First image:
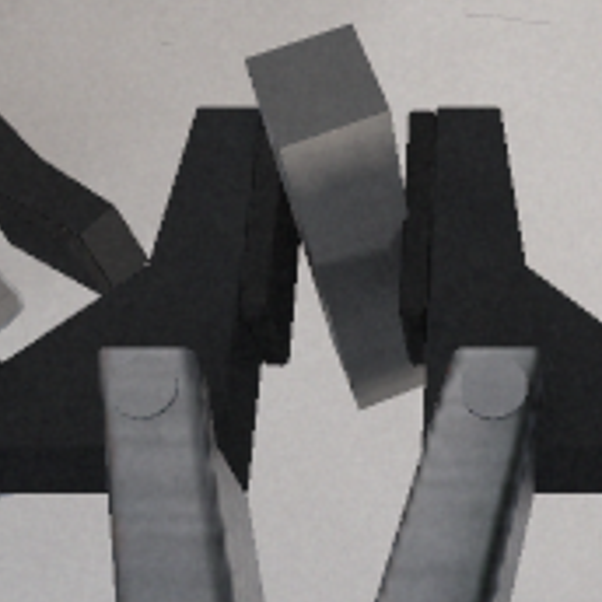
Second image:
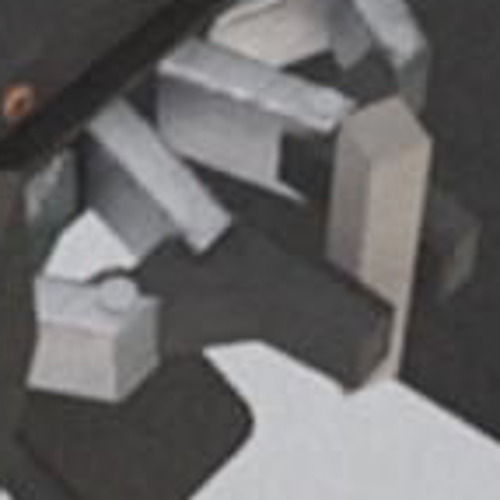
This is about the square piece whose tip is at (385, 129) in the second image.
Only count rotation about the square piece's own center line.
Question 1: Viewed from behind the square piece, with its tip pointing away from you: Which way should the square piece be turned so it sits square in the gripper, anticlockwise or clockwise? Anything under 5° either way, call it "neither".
clockwise
